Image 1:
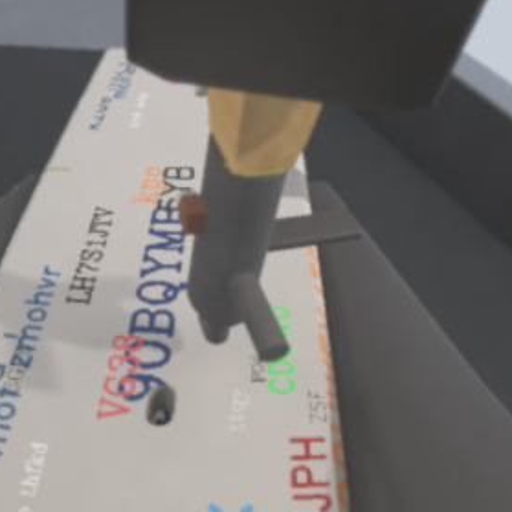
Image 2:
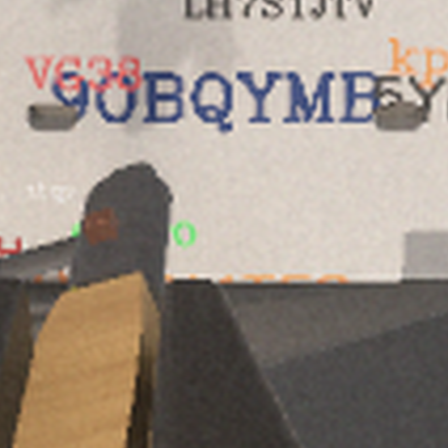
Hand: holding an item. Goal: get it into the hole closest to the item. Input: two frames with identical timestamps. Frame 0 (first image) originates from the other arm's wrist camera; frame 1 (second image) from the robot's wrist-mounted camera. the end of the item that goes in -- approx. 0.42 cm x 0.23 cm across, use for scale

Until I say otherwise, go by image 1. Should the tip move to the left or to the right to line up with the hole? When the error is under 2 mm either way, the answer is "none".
left
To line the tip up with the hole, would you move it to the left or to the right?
left
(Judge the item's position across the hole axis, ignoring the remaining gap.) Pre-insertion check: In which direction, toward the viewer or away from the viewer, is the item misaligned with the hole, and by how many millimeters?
Away from the viewer, 6 mm
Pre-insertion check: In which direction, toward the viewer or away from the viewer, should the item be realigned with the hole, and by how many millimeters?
Toward the viewer, 6 mm
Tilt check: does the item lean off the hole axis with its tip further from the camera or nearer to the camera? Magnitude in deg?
further, 1.6°
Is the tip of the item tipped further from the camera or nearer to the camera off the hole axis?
further
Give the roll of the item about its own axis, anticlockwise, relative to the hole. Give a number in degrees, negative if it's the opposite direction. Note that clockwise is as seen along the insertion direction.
19.0
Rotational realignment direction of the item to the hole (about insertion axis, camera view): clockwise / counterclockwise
clockwise
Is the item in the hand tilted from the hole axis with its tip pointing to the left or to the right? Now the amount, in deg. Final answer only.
left, 7.8°
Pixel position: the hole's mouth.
(160, 404)
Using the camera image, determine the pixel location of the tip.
(212, 327)
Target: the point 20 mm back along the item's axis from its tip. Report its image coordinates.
(248, 151)
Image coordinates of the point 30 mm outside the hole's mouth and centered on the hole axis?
(120, 103)
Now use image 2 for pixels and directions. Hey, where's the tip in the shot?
(132, 176)
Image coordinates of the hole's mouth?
(51, 117)
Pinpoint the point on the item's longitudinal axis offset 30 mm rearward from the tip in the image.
(99, 387)
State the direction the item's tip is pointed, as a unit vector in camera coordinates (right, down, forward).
[-0.01, -0.34, 0.94]
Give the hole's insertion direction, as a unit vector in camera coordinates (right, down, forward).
[-0.02, -0.21, 0.98]
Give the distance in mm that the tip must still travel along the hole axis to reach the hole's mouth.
3 mm
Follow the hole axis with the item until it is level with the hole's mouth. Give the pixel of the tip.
(135, 166)
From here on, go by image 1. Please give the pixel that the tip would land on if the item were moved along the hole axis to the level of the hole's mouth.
(213, 344)
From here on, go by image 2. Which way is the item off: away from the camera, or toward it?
away
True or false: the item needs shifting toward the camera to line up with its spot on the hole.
True
